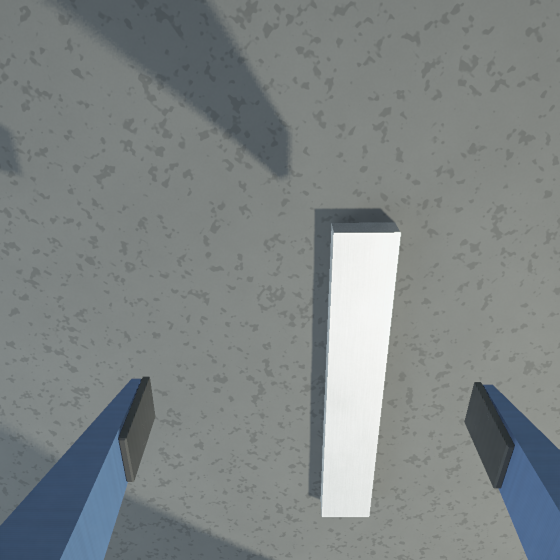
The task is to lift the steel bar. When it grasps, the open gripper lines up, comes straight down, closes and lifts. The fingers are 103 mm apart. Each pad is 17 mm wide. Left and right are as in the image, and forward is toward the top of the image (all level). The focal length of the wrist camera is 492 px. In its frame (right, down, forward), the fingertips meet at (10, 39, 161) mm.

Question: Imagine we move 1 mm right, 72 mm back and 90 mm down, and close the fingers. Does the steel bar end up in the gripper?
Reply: Yes
